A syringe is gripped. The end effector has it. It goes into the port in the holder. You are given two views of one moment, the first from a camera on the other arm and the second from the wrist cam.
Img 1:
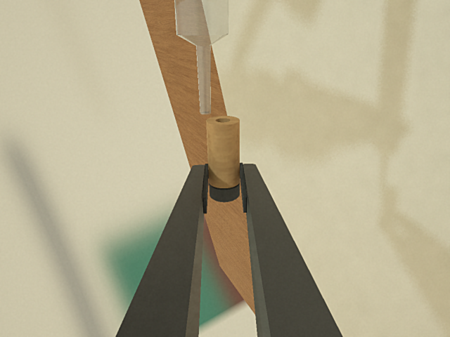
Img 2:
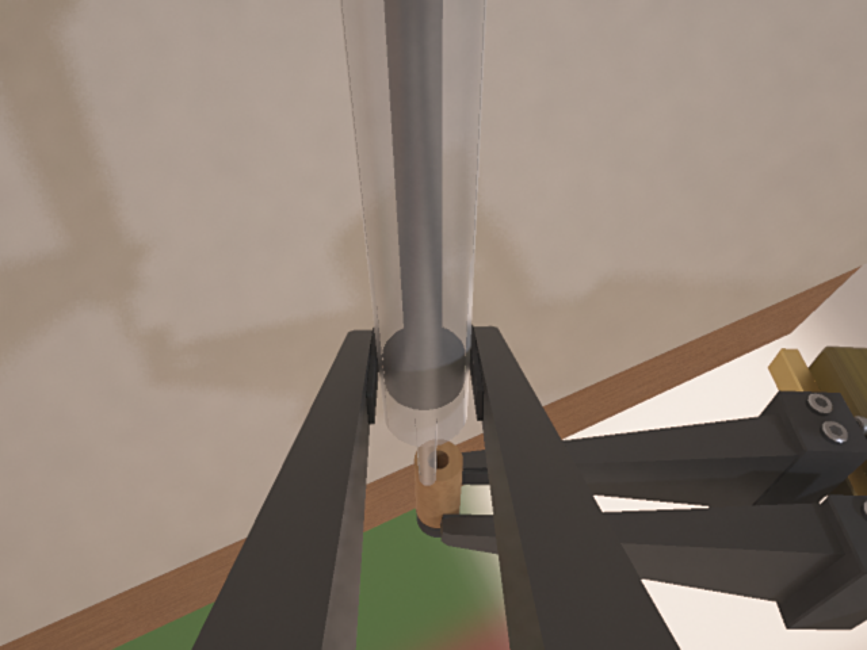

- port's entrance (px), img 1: (222, 120)
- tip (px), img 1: (205, 113)
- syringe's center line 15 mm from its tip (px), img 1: (203, 62)
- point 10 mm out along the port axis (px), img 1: (222, 86)
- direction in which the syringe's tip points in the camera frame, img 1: [0.01, 0.91, 0.40]
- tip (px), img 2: (427, 478)
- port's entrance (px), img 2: (438, 459)
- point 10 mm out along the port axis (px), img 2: (438, 432)
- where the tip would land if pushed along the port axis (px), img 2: (427, 482)
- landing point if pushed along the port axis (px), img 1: (205, 118)

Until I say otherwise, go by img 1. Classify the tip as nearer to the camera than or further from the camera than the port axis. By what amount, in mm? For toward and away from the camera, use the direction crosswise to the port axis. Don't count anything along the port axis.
2.5 mm further

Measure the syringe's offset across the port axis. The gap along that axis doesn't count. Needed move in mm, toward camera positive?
2.5 mm

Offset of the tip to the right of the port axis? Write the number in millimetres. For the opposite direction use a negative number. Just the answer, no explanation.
-5.2

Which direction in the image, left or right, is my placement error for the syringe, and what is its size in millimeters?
Left, 5.2 mm

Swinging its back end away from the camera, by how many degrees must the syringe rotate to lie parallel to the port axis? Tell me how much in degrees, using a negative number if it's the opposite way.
-0.4

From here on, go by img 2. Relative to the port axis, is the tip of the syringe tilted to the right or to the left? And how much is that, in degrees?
0.4° right

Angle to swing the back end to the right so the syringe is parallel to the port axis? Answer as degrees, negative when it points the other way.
0.4
